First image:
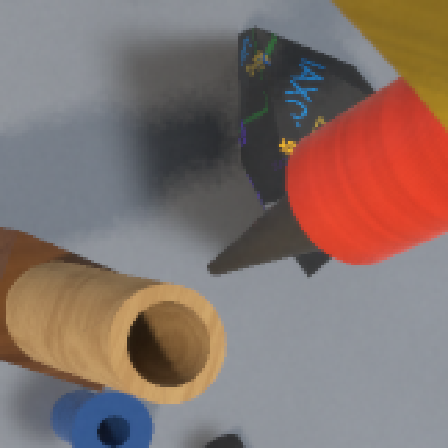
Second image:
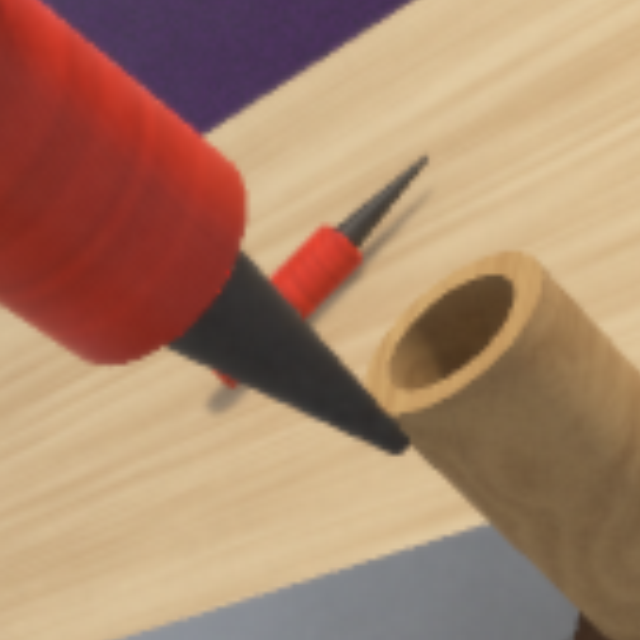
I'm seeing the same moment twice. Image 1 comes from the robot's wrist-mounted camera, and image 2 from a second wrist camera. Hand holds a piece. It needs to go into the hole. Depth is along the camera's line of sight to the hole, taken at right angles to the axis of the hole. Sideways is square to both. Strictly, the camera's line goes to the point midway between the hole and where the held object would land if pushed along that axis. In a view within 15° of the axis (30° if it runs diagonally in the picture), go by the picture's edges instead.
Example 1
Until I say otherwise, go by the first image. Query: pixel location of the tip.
(214, 268)
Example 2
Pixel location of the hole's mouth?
(170, 345)
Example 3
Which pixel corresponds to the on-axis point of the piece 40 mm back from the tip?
(398, 172)
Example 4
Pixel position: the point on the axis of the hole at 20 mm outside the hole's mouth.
(254, 368)
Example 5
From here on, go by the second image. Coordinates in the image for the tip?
(399, 444)
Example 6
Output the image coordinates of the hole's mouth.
(449, 332)
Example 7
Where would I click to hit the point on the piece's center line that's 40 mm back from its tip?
(51, 186)
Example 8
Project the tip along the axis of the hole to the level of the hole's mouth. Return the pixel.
(402, 448)
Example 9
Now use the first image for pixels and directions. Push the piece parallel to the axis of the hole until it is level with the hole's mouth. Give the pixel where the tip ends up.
(212, 268)
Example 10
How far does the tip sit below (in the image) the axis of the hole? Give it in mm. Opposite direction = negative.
-11
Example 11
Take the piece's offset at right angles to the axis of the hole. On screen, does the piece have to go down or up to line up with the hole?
Down
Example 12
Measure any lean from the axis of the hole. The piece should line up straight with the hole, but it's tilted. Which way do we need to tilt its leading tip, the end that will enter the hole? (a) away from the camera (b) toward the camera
b
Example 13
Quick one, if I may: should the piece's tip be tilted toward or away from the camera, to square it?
Toward
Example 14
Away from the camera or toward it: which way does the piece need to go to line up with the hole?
toward
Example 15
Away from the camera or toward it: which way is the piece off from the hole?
away
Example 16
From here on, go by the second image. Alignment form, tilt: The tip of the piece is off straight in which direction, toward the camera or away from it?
The tip is off straight by 19° away from the camera.
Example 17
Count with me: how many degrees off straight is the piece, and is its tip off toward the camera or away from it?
19 degrees, away from the camera.
